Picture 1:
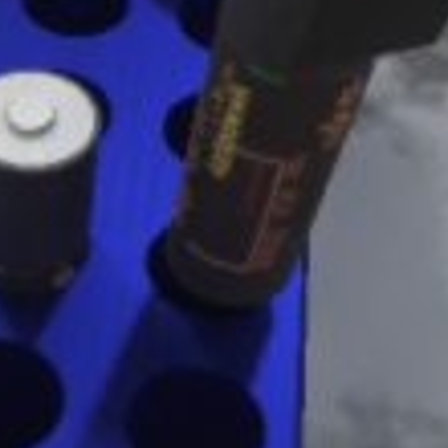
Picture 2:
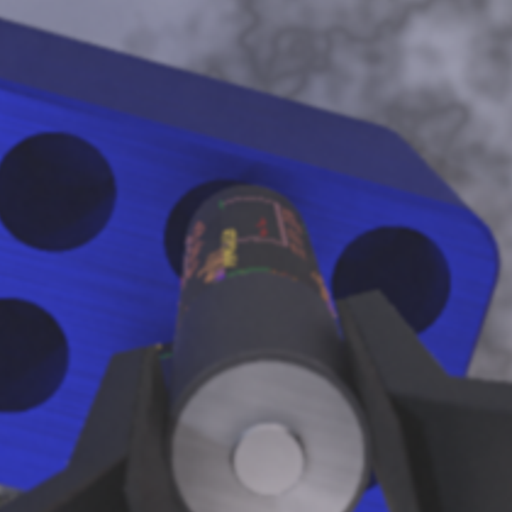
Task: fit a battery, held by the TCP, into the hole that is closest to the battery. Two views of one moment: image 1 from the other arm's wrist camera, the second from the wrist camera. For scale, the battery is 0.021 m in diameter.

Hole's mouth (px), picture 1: (210, 266)
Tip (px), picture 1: (229, 256)
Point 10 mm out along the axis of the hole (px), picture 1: (219, 228)
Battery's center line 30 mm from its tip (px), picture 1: (272, 117)
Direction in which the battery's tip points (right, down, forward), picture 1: [-0.05, 0.58, 0.81]
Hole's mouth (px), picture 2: (224, 238)
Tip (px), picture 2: (247, 245)
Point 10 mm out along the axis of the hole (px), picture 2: (227, 258)
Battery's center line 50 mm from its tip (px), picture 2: (259, 369)
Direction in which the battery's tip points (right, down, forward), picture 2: [0.00, -0.07, 1.00]
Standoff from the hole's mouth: 7.2 mm
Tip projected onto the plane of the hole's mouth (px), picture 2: (245, 231)
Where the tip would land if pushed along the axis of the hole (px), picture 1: (222, 283)
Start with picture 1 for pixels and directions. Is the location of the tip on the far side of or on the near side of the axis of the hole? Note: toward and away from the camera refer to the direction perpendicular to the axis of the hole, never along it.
Near side
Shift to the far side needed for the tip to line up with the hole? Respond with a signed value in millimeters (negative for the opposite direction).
2.8
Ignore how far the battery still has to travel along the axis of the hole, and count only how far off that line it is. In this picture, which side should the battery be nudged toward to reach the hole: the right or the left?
It should be nudged toward the left.
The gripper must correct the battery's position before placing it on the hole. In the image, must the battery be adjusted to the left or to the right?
To the left
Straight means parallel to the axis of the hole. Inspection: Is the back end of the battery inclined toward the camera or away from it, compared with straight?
The back end is inclined 2.7° away from the camera.
